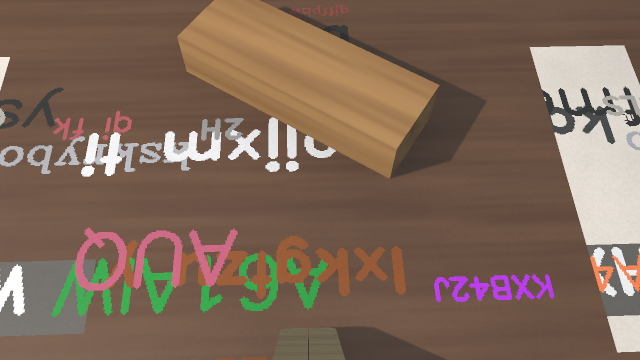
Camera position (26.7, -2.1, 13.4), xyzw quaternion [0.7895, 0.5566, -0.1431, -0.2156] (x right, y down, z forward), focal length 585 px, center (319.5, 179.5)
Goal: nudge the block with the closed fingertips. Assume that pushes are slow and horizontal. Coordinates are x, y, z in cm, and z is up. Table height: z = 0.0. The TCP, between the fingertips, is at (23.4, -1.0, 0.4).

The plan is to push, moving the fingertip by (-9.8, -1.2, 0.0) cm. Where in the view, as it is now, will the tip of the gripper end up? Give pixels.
(159, 40)

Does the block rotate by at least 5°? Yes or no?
No

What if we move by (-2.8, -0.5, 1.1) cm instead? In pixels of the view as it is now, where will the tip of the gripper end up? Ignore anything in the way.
(245, 217)
